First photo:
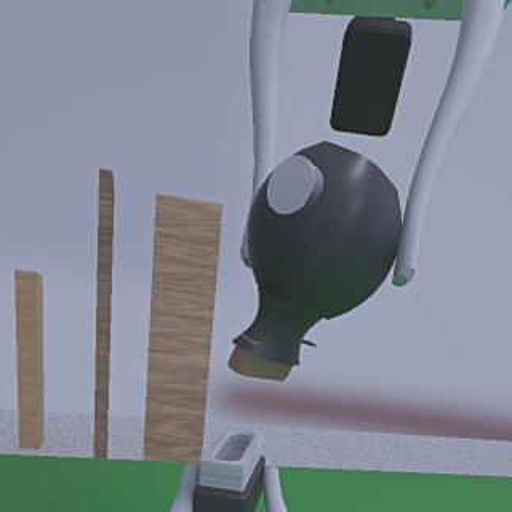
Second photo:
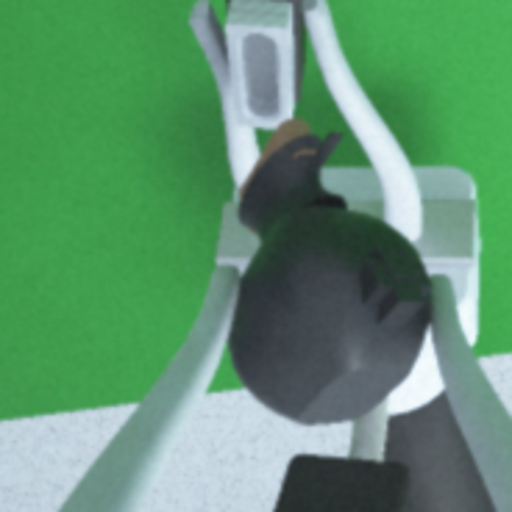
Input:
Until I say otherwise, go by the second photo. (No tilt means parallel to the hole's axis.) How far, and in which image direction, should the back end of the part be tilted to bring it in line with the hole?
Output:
21.7° to the left
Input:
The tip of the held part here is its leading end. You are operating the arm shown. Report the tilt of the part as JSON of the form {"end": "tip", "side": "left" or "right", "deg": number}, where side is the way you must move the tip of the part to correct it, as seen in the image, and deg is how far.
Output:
{"end": "tip", "side": "right", "deg": 21.7}
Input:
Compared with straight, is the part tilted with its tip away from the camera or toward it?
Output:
It's tilted with its tip away from the camera.
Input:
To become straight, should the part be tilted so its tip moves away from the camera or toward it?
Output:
It should be tilted so its tip moves toward the camera.
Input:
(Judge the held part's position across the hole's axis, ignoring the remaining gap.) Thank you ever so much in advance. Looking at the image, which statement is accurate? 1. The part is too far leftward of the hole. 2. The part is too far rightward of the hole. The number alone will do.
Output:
2
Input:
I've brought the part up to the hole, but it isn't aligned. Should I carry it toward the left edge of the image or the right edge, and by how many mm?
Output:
The left edge, 5.1 mm
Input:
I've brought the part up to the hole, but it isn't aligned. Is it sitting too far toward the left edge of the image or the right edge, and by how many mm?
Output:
The right edge, 5.1 mm
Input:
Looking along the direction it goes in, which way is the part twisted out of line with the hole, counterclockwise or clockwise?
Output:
It's twisted 27.3° clockwise out of line.
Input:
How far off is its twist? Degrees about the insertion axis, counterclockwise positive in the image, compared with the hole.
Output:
-27.3
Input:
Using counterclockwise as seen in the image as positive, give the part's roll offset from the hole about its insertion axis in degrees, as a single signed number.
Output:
-27.3
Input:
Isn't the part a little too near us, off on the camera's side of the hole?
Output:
Yes
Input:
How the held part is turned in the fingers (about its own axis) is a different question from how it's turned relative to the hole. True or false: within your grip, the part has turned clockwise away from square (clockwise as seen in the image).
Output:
True
